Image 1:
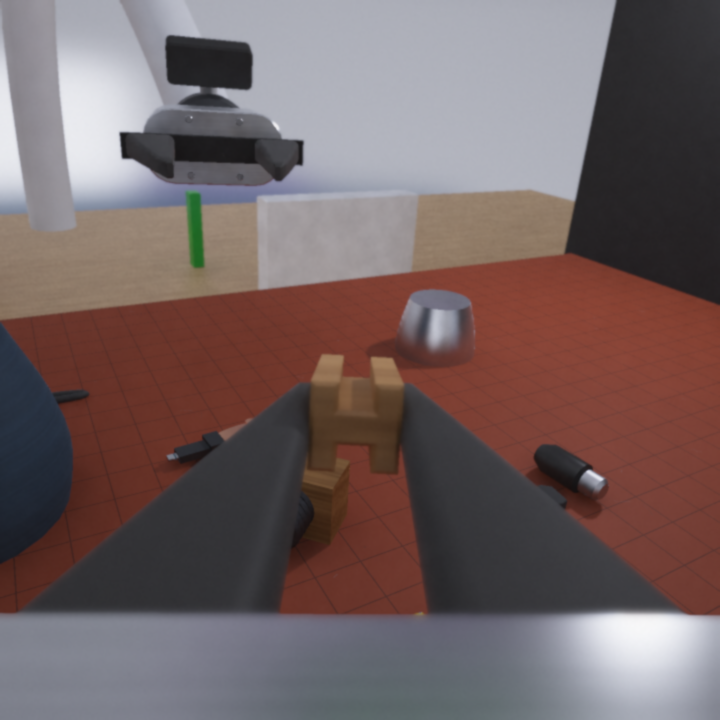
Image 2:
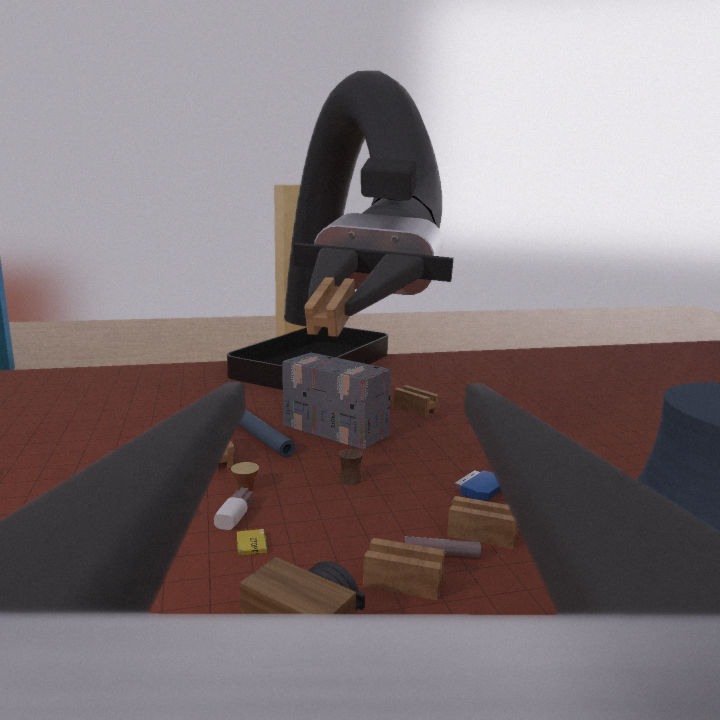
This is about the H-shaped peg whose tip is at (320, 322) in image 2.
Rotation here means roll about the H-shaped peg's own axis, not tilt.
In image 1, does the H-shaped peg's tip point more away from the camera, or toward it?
away
